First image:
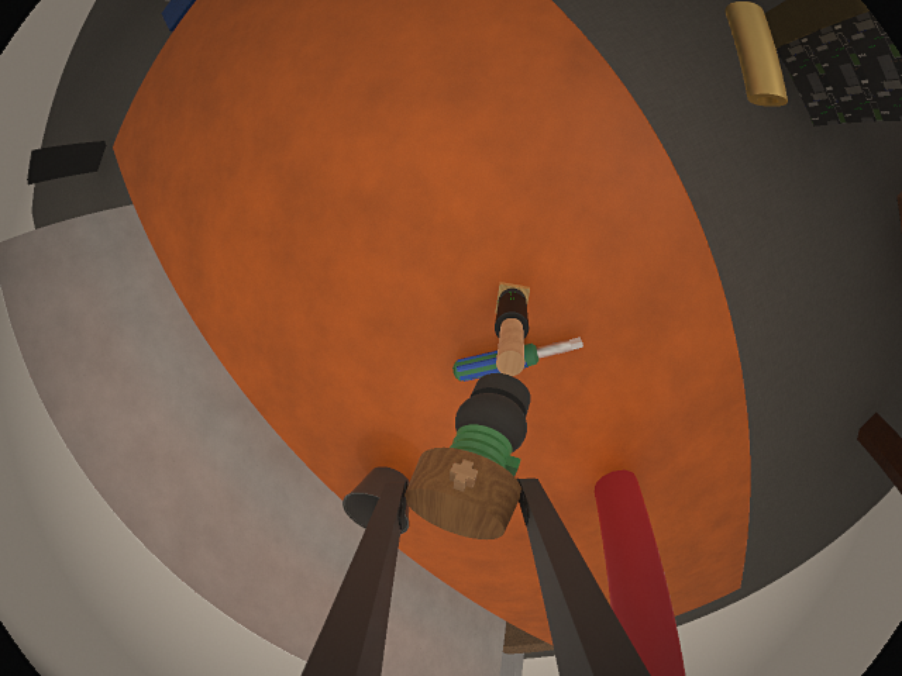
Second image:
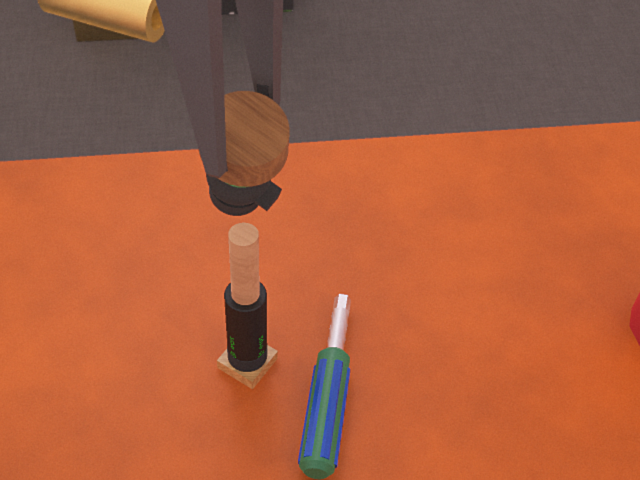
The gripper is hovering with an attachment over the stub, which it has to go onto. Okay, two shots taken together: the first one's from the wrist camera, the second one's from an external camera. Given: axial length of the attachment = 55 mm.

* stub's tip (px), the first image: [510, 363]
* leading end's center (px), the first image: [502, 394]
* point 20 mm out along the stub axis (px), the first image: [509, 385]
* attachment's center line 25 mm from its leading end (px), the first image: [484, 442]
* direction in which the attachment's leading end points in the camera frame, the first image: [0.37, -0.57, 0.73]
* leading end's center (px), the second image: [235, 191]
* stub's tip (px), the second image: [243, 234]
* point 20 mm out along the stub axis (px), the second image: [242, 205]
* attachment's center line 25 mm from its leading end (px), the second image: [240, 165]
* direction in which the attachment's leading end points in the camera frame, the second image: [-0.16, 0.39, 0.91]
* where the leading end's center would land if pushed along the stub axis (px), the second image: [237, 236]
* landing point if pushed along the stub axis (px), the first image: [505, 360]
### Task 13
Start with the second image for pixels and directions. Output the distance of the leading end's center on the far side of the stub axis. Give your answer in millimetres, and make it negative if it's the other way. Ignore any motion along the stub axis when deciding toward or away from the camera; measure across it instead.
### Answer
-1
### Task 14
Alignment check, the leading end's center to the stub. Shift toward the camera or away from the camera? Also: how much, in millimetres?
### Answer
1 mm away
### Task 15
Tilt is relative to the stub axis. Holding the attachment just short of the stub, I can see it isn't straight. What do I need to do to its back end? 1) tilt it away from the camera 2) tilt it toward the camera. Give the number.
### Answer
1
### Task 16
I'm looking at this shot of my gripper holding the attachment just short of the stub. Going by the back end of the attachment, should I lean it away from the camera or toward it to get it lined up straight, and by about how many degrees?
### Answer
Away from the camera, 17°
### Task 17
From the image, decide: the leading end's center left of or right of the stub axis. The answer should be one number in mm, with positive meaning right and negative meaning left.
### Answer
-3
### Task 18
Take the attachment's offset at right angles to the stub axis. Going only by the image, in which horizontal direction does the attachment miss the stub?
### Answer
Leftward
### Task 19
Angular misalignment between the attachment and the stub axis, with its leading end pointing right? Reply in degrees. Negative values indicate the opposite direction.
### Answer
-5
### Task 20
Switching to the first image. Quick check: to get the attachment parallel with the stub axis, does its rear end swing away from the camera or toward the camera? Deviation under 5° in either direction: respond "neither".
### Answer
toward
